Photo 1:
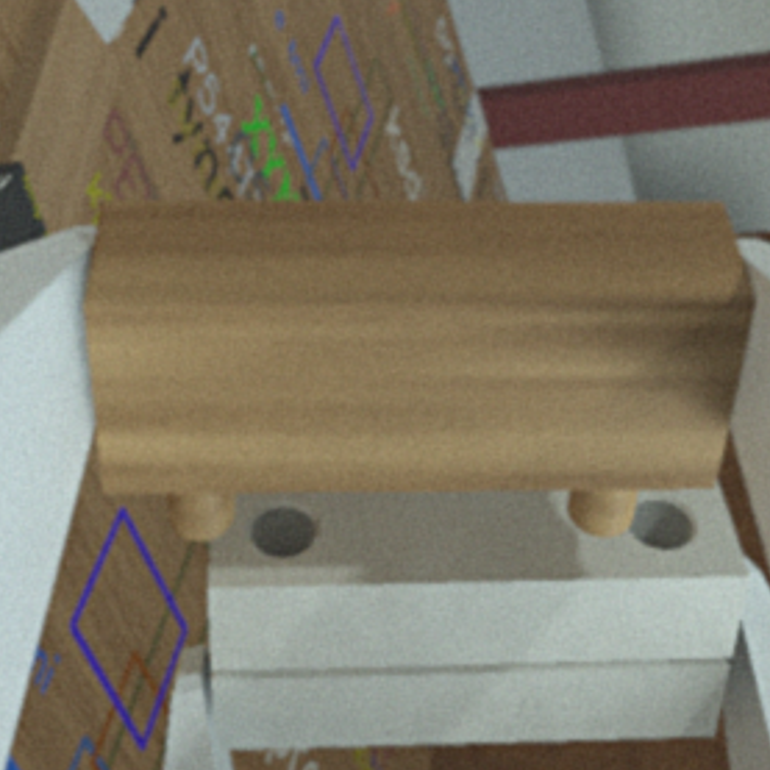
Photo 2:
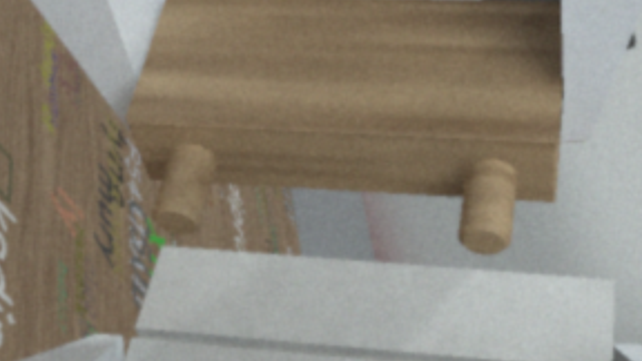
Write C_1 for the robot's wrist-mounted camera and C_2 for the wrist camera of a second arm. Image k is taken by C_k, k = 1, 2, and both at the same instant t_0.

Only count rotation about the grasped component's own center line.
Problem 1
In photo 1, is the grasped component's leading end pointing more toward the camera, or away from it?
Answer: away
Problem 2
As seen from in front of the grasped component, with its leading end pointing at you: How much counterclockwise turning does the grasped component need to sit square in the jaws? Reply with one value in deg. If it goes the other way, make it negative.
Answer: +3
